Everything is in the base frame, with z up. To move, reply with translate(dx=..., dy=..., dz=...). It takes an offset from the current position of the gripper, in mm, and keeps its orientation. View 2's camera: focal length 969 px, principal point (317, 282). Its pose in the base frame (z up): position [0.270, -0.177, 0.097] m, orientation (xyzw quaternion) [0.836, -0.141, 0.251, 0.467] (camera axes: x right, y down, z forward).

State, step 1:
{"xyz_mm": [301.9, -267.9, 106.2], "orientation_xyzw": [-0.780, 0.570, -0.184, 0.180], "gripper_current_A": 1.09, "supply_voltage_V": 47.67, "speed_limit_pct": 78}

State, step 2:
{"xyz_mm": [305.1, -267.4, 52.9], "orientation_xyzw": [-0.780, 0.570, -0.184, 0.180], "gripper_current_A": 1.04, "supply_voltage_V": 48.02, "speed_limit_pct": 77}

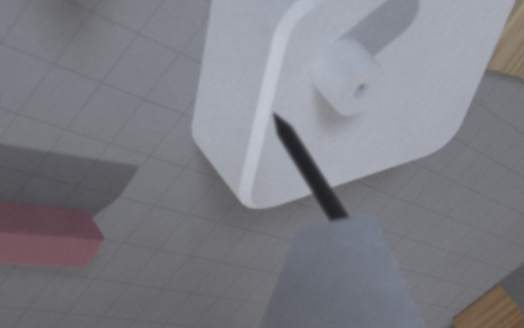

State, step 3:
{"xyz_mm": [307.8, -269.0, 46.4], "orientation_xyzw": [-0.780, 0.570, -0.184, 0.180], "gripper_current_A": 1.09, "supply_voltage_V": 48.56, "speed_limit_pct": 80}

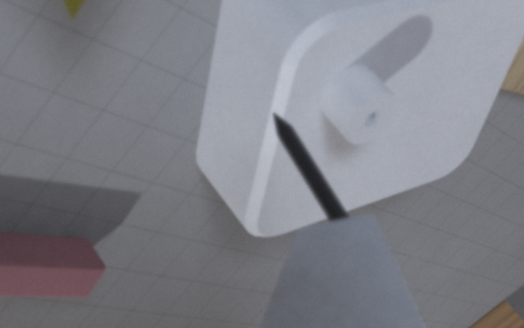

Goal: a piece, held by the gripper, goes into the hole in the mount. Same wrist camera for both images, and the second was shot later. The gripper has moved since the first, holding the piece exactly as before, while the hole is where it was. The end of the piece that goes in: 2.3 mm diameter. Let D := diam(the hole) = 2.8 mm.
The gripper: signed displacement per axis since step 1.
[5.9, -1.1, -59.8]

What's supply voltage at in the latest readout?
48.56 V

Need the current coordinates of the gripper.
[307.8, -269.0, 46.4]

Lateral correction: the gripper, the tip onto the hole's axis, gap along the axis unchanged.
translate(dx=16.8, dy=-12.7, dz=0.0)
